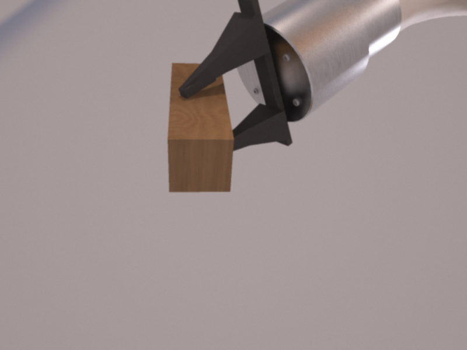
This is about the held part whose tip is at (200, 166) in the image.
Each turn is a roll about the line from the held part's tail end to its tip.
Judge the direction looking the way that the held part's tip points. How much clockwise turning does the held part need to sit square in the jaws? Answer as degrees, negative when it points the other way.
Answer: 19
